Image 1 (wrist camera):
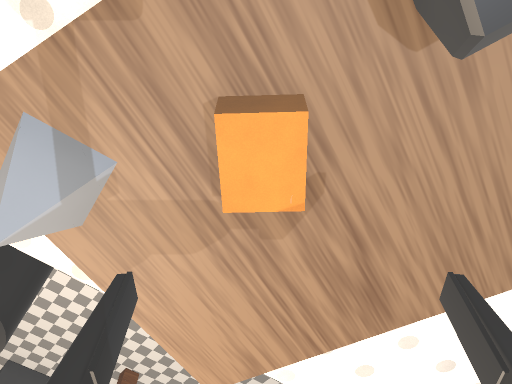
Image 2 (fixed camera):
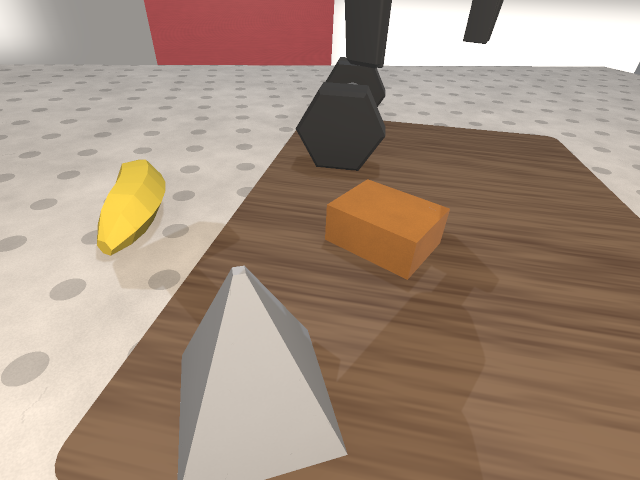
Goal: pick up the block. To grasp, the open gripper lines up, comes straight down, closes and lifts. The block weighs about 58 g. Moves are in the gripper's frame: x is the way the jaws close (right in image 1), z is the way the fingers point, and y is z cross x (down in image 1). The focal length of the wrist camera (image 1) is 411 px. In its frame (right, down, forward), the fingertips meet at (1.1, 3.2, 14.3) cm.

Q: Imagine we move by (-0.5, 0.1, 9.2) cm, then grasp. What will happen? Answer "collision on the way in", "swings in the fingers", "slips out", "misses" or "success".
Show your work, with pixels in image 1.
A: Open fingertips: (169, 164) and (367, 163)
Their height above the table: 1.4 cm
Way in: clear.
The fingers overlap it by 1.1 cm from their tips.
Width at the pads: 4.4 cm
Once gripped, the pads press on it head-on.
Weight: about 58 g
Center of mass: (262, 154), 0.5 cm horizontally from the middle of where it's gripped
The pads can hold that.
Answer: success

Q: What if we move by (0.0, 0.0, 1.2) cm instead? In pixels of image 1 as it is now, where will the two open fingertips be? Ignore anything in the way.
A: (143, 261) and (430, 261)

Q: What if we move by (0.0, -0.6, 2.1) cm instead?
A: (146, 233) and (425, 233)
